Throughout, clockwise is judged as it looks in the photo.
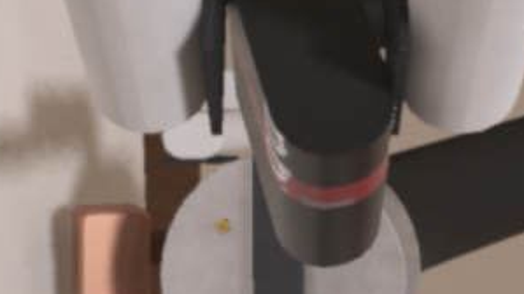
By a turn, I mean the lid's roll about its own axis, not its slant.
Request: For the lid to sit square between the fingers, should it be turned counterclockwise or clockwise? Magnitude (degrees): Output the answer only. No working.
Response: 15.8 deg clockwise
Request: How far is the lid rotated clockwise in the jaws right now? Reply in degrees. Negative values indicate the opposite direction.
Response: -15.8
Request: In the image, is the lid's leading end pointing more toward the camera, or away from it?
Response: Away
